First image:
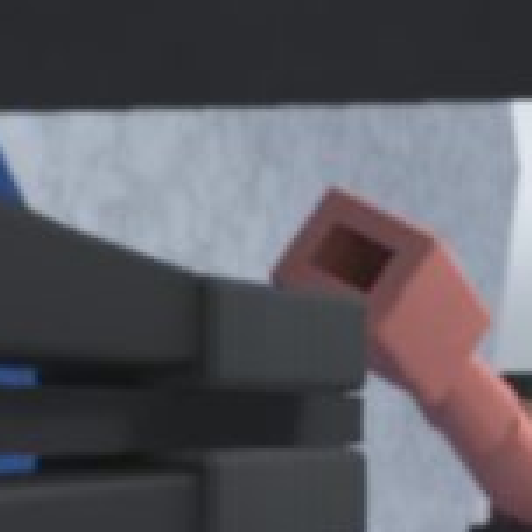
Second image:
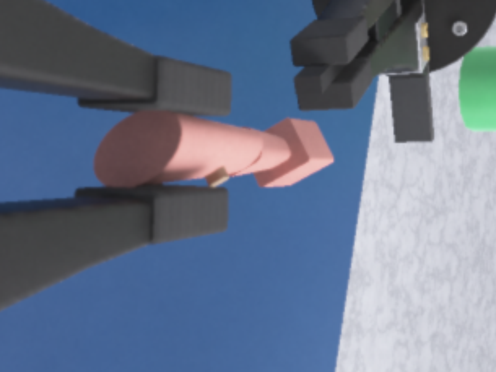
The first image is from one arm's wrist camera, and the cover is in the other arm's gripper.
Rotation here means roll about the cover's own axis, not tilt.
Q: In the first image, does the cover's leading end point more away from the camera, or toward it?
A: Toward
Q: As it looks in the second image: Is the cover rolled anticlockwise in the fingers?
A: Yes
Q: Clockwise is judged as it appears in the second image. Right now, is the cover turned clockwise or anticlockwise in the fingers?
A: Anticlockwise
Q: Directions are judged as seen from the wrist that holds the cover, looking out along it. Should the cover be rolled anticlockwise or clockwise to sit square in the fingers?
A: Clockwise
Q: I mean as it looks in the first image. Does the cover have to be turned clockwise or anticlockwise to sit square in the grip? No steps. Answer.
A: Anticlockwise
